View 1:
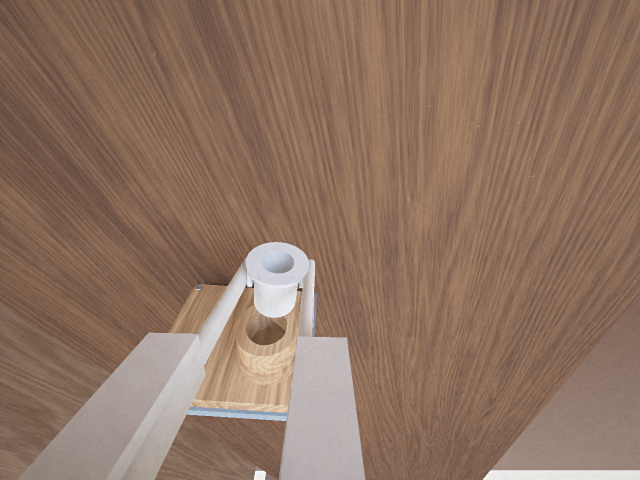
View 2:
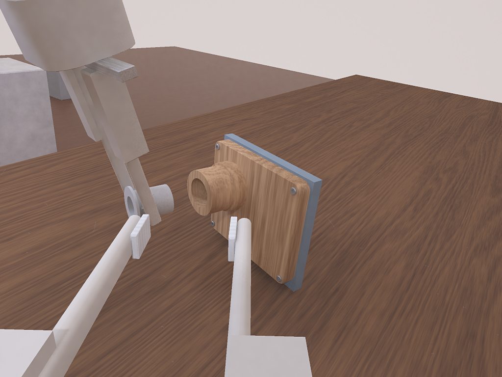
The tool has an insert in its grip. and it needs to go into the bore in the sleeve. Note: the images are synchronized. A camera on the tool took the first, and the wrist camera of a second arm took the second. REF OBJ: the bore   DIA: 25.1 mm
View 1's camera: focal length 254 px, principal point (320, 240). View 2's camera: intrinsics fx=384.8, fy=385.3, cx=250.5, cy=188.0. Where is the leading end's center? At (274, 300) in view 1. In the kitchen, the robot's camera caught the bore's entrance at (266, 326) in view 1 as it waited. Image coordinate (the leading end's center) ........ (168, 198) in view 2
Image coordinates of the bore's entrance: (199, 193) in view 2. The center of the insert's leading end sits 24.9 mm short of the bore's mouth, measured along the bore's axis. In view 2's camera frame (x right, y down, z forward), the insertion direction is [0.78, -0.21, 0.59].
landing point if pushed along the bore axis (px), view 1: (276, 325)
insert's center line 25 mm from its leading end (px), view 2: (137, 205)
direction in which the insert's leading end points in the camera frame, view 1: [-0.16, 0.78, 0.60]
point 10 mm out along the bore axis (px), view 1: (265, 316)
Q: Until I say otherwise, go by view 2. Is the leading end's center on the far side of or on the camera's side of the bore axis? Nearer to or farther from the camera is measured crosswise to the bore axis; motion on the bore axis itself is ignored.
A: far side
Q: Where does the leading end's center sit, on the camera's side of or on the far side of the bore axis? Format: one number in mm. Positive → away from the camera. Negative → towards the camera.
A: +5.6
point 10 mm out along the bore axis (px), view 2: (188, 195)
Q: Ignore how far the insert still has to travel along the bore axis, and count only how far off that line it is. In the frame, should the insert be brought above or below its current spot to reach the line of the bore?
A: Below
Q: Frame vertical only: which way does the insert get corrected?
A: Toward the bottom
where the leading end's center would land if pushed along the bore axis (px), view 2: (195, 191)
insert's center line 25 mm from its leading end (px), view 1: (277, 268)
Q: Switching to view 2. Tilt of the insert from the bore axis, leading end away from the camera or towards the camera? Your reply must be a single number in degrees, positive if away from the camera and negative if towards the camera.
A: -5
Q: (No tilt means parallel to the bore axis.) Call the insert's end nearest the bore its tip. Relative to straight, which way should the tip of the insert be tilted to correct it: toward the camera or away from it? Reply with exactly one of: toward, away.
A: away
